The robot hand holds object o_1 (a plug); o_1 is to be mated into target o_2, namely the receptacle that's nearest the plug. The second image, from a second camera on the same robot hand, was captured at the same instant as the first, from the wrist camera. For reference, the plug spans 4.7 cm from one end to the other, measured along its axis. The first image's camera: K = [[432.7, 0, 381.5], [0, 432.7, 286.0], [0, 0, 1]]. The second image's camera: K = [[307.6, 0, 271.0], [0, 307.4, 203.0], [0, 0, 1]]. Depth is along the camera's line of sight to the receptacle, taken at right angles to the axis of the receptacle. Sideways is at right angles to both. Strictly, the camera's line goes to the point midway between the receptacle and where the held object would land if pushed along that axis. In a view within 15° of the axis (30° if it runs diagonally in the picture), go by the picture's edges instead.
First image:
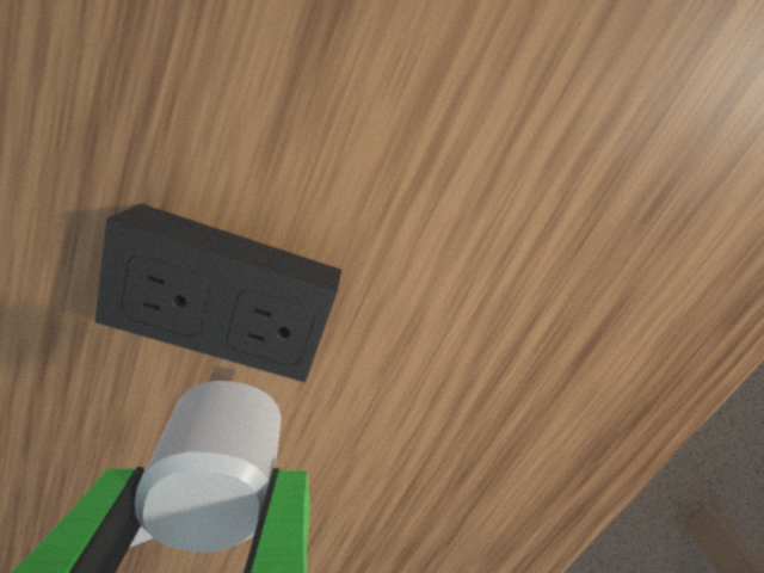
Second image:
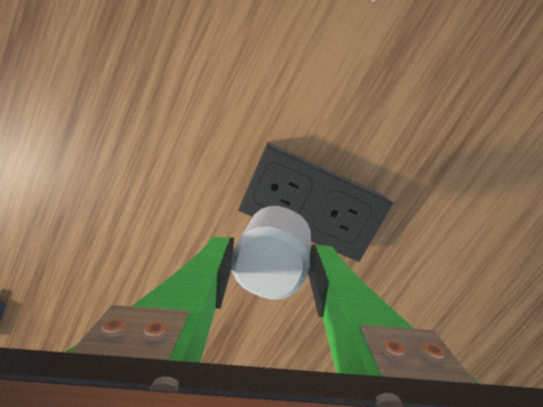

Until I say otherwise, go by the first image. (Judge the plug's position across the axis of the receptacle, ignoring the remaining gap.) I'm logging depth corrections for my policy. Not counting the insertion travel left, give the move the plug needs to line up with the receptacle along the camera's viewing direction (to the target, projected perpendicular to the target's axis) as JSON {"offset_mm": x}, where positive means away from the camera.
{"offset_mm": 6}
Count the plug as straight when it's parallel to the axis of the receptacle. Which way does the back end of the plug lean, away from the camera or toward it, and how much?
Toward the camera, 4 degrees.
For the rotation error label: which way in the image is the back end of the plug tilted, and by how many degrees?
Right, 6°
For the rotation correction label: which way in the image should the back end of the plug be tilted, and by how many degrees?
Left, 6°
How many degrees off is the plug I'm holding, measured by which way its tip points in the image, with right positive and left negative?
-6°
